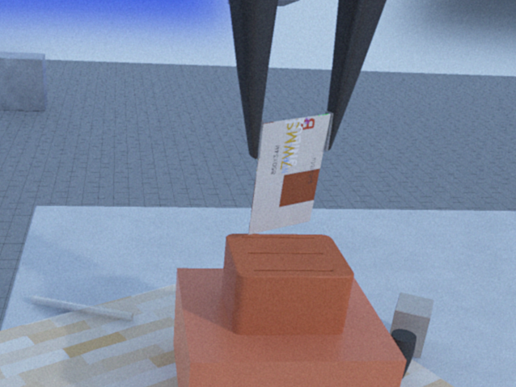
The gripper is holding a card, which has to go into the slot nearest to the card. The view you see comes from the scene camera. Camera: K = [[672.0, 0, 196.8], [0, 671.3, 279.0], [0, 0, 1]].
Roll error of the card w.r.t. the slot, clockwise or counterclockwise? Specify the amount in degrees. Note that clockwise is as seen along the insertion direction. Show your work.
Across its tip, its midline runs from (250, 234) to (307, 221)
Matched to the slot, that would run from (245, 227) to (313, 228)
So it's rolled about 22° counterclockwise
Answer: 22 deg counterclockwise
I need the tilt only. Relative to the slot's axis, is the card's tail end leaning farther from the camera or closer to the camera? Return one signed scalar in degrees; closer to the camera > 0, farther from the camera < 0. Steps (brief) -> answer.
If it were straight, the card would be seen about 67° from end-on
It's seen about 59° from end-on
Its tail end leans 67 - 59 = 8° closer to the camera, so its tip points farther from the camera
Answer: 8
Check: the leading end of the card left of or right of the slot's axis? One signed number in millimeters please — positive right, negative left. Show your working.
Tip at (279, 227), slot at (278, 237)
Gap along the axis ≈ 8.2 mm
Pushed straight in, it lands at (278, 237)
Its miss has a component of 0.4 px right
Scale that way ≈ 1.34 px/mm
Offset = 0.4 / 1.34 = 0.3 mm
Answer: 0.3
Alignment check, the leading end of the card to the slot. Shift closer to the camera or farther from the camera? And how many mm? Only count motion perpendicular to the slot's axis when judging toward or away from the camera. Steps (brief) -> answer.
Tip at (279, 227), slot at (278, 237)
Gap along the axis ≈ 8.2 mm
Pushed straight in, it lands at (278, 237)
Its miss has a component of 0.3 px closer to the camera
Scale that way ≈ 0.54 px/mm
Offset = 0.3 / 0.54 = 0.6 mm
Answer: 0.6 mm farther
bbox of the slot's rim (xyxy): [241, 236, 313, 238]
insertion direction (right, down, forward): [-0.05, 0.88, 0.47]
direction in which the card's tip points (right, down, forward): [-0.07, 0.81, 0.59]
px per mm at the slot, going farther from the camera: 0.5
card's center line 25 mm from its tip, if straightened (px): (283, 196)
